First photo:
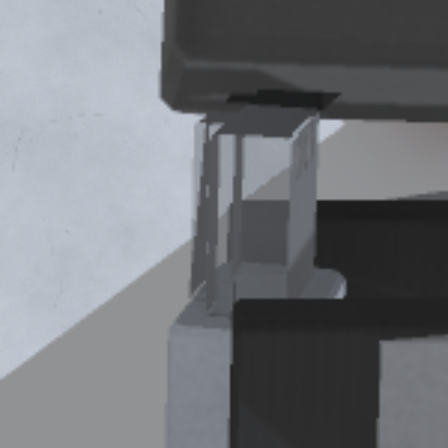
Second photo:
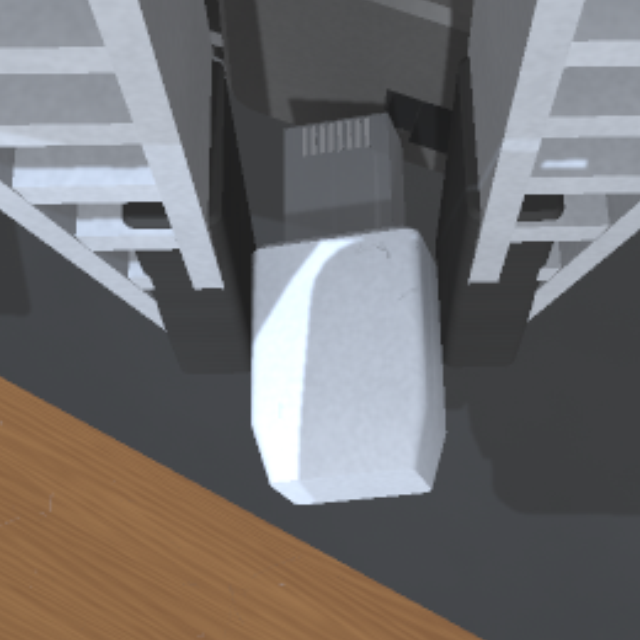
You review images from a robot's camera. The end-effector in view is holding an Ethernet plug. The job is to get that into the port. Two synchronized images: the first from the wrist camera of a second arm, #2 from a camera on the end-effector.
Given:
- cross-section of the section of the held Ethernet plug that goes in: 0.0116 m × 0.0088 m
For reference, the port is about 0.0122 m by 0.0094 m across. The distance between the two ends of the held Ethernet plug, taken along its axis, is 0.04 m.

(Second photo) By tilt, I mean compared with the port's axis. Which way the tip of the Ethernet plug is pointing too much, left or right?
It points too much to the left.
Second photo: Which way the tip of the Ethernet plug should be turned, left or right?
It should be turned to the right.
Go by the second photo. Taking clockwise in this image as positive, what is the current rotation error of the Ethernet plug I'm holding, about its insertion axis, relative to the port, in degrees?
-18°
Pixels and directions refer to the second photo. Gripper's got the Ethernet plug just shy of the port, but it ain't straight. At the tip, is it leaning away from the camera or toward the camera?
Away
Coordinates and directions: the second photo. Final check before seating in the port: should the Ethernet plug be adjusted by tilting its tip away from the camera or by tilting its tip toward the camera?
It should be adjusted by tilting its tip 4° toward the camera.
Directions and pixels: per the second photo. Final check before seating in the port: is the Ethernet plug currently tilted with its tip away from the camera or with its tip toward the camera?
It is tilted with its tip 4° away from the camera.
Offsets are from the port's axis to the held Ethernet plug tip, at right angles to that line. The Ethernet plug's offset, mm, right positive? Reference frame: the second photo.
-9.2 mm
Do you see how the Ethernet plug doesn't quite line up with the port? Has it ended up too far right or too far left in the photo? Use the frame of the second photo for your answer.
It's ended up too far left.
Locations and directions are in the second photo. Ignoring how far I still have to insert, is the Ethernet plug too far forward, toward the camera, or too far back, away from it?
It's too far back.
